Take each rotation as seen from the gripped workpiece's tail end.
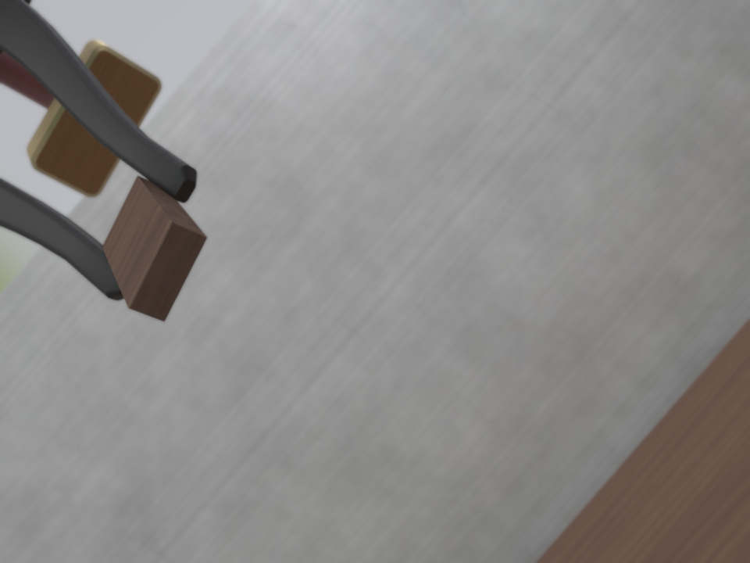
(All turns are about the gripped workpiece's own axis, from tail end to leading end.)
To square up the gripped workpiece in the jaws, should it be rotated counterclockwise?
yes
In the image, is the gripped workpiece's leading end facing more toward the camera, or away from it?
toward
